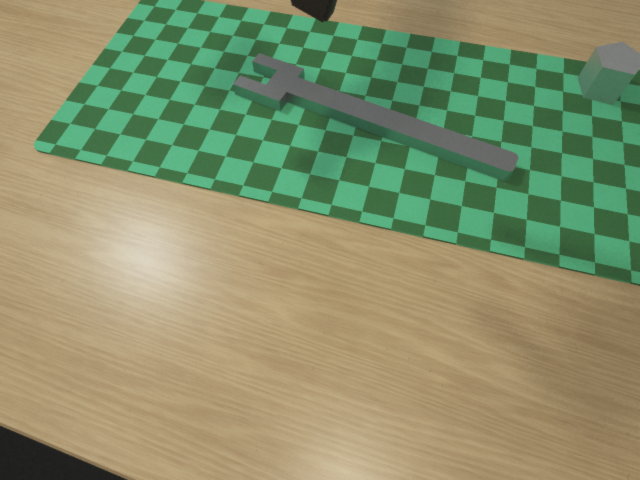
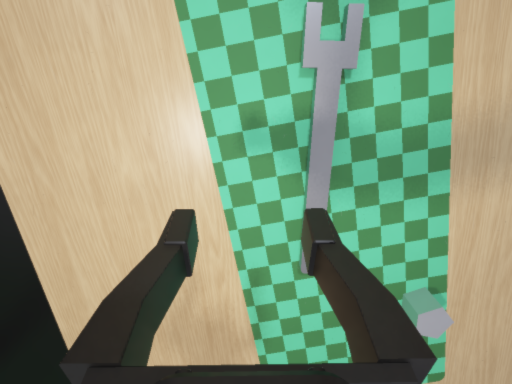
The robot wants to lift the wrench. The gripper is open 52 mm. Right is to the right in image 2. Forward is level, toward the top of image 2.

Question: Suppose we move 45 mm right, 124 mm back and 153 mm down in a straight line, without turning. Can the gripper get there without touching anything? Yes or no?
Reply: Yes
